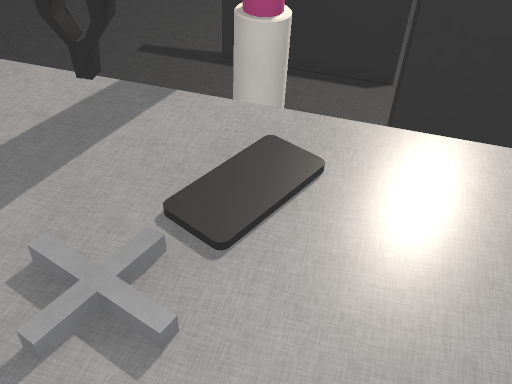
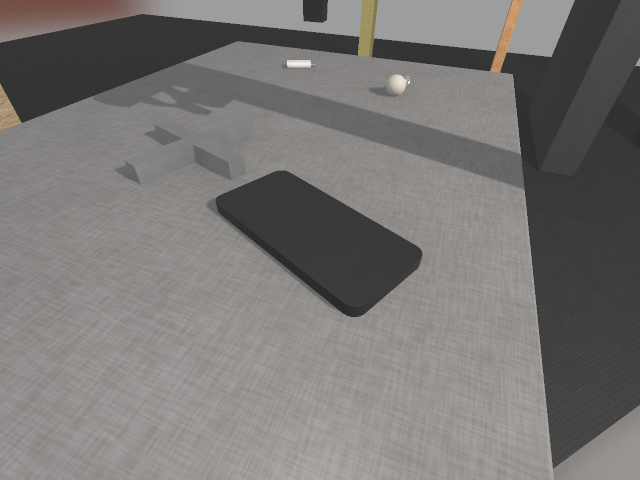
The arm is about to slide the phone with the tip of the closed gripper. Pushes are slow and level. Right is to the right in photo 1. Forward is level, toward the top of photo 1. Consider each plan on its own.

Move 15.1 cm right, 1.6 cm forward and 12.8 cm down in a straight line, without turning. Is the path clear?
No.

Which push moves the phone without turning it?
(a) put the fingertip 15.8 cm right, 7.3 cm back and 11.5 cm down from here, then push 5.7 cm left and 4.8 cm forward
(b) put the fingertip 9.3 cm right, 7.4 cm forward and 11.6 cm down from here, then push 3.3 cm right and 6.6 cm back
(b)

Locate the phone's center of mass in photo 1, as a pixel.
(248, 185)

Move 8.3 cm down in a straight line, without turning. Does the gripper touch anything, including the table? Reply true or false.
false

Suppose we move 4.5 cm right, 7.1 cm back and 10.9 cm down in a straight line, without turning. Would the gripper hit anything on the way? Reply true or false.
true

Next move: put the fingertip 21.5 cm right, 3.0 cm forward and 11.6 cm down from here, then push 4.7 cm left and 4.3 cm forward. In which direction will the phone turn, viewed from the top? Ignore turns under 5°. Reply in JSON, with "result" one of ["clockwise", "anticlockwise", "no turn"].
{"result": "anticlockwise"}

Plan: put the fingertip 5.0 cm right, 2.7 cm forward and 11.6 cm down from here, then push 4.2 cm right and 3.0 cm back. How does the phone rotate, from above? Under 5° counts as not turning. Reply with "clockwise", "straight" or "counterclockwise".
counterclockwise

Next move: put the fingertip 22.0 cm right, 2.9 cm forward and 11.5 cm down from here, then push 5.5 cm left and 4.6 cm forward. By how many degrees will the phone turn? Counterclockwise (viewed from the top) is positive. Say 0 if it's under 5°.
26
